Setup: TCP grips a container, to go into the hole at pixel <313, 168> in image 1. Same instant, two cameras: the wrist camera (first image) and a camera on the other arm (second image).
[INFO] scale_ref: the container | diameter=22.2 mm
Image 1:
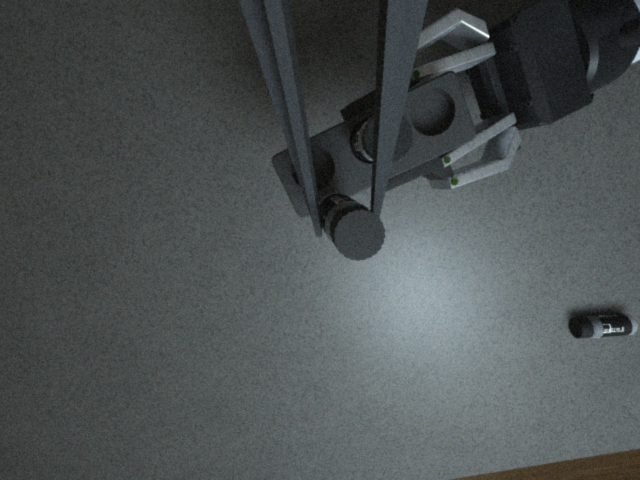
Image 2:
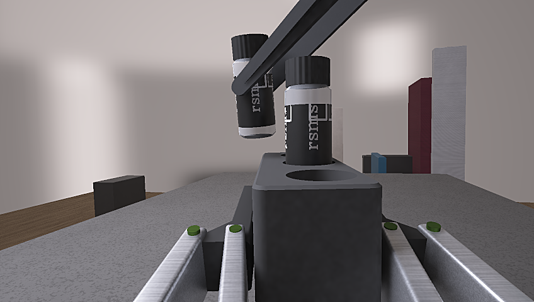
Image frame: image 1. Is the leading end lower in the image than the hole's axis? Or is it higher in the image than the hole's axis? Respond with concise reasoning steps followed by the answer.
Leading end at (335, 211), hole at (313, 168)
Gap along the axis ≈ 12.1 mm
Pushed straight in, it lands at (334, 208)
Its miss has a component of 39.6 px down in the image
Scale that way ≈ 1.71 px/mm
Offset = 39.6 / 1.71 = 23.2 mm
So: lower
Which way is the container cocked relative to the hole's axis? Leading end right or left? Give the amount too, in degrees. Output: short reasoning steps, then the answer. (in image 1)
Leading end at (335, 211)
50 mm back along its center line: (356, 231)
If it were straight, that would be at (340, 232)
The difference has a component of 15.3 px right
At about 2.39 px/mm, that's 15.3 / 2.39 = 6.4 mm
Its tail end leans asin(6.4 / 50) = 7° that way, so its leading end points left
So: 7 degrees left
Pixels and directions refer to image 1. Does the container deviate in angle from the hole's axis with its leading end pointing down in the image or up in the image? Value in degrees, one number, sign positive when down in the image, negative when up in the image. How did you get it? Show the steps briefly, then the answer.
Leading end at (335, 211)
50 mm back along its center line: (356, 231)
If it were straight, that would be at (340, 232)
The difference has a component of 0.4 px up in the image
At about 2.33 px/mm, that's 0.4 / 2.33 = 0.2 mm
Its tail end leans asin(0.2 / 50) = 0° that way
So: 0
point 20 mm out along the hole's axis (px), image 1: (312, 170)
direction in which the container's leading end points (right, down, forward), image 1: [-0.15, -0.24, 0.96]
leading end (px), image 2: (257, 136)
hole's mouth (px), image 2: (301, 154)
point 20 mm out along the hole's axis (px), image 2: (300, 121)
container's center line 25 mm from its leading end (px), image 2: (254, 94)
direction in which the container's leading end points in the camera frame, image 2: [0.08, 0.98, 0.20]
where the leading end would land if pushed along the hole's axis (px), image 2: (258, 155)
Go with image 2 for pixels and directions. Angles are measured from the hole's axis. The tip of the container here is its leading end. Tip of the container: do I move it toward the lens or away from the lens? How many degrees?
Toward the lens, 7°
